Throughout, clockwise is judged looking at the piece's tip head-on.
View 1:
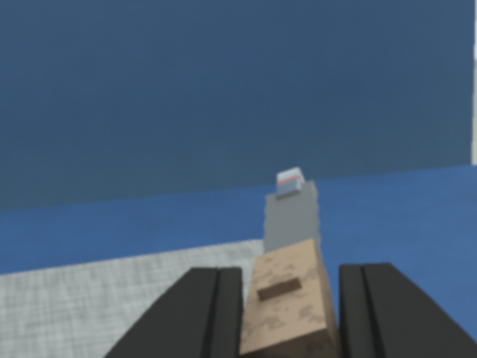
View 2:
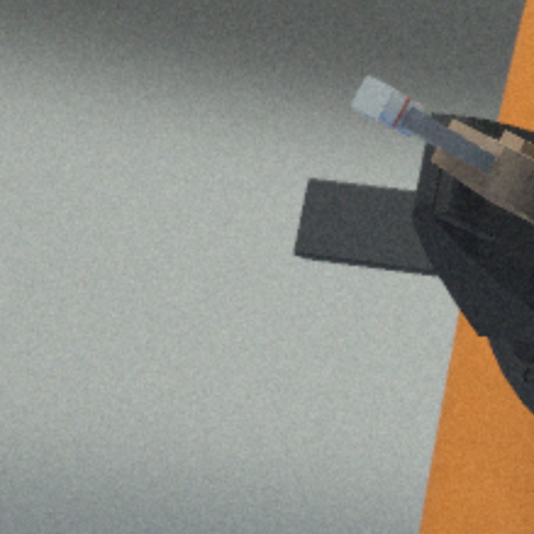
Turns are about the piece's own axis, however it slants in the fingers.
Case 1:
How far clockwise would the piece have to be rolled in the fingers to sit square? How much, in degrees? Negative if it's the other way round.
-19
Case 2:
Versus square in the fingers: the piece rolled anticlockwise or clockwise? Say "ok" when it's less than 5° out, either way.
Clockwise
